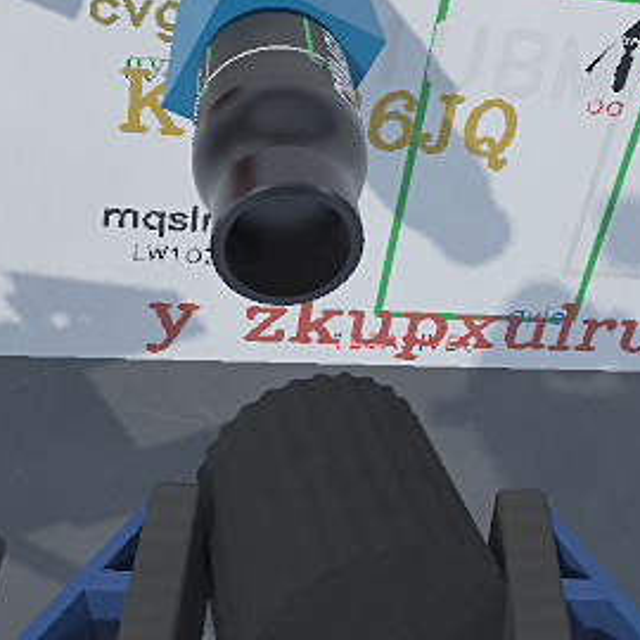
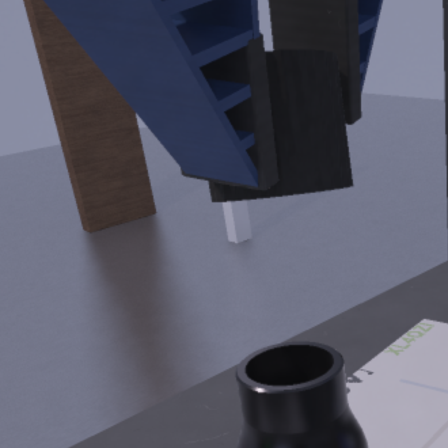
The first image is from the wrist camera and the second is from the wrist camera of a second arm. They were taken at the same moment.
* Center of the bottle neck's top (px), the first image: (288, 247)
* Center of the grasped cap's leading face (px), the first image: (312, 474)
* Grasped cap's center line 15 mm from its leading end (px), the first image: (343, 563)
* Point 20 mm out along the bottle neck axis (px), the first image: (294, 325)
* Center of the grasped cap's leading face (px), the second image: (283, 193)
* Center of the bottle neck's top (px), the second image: (289, 364)
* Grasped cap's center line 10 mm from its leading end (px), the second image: (276, 148)
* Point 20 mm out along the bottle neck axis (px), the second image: (279, 292)
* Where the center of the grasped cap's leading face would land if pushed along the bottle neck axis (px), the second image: (305, 364)
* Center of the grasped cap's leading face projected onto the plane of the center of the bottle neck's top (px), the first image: (294, 265)
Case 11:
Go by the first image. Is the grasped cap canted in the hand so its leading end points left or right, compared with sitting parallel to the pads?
Left
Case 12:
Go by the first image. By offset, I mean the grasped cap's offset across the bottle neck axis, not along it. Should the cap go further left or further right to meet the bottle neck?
left
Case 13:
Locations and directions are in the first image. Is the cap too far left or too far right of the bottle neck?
right
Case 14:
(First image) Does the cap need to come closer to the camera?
Yes.
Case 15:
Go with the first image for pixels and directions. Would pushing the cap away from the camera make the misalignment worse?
Yes
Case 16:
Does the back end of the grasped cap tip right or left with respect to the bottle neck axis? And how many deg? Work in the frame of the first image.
10° right
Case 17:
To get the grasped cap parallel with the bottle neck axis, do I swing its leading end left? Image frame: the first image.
No
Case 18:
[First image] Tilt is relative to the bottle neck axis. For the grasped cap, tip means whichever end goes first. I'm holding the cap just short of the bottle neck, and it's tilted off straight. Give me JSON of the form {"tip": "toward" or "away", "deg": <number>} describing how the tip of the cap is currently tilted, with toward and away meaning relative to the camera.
{"tip": "away", "deg": 8}
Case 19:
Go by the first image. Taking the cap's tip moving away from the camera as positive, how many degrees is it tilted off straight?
8°
